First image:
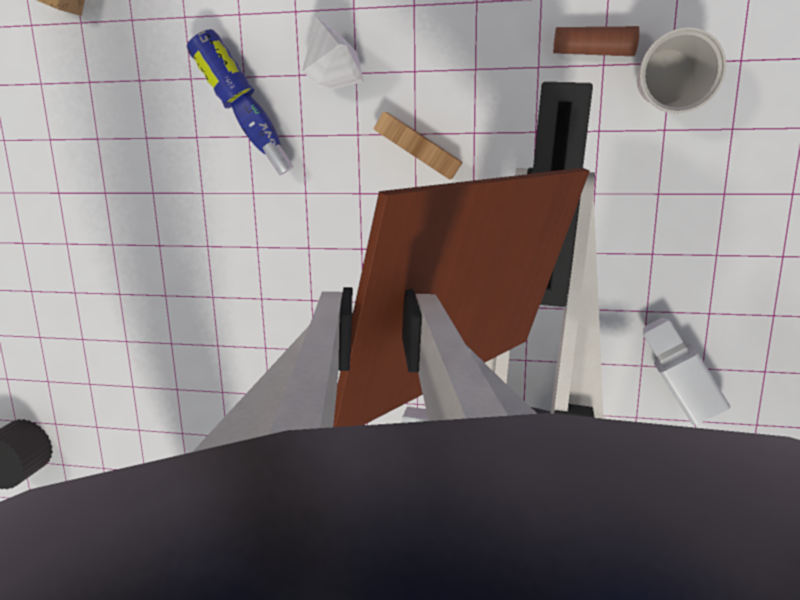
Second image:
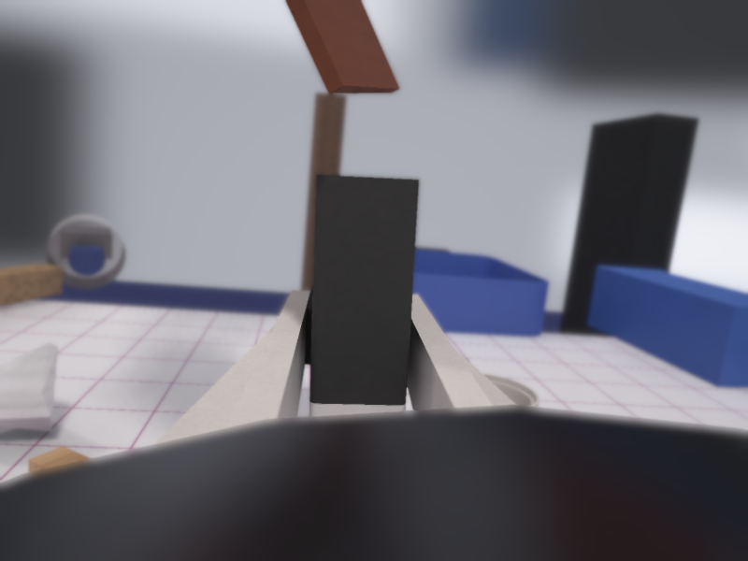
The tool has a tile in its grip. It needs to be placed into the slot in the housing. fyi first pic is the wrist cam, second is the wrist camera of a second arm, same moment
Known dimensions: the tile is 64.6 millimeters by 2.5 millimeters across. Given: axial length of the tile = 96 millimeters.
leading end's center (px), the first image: (553, 260)
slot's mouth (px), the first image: (554, 199)
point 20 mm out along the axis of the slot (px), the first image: (555, 205)
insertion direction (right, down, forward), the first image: [0.22, -0.26, 0.94]
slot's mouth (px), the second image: (360, 176)
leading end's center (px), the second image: (374, 91)
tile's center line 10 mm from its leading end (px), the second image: (352, 41)
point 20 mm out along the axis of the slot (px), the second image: (364, 86)
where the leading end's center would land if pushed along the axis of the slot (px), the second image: (370, 176)
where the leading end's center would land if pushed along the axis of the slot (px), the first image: (552, 251)

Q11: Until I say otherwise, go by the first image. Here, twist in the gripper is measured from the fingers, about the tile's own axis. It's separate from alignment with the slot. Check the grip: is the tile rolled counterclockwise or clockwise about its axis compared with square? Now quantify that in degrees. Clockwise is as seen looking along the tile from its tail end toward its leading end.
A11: 13.3° clockwise

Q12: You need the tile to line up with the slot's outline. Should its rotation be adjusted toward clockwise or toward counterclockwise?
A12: It should be adjusted toward counterclockwise.

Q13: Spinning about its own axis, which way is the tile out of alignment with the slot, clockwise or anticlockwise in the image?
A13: It's out clockwise.

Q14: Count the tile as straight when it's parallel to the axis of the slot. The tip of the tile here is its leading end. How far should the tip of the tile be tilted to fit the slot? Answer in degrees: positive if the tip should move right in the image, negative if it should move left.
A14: -28.0°

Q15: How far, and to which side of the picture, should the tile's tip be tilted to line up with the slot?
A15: 28.0° to the left

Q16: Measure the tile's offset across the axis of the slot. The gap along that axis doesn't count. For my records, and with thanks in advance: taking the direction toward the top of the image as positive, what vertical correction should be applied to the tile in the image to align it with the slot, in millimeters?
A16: +19 mm

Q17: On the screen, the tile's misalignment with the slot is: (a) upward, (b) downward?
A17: (b) downward
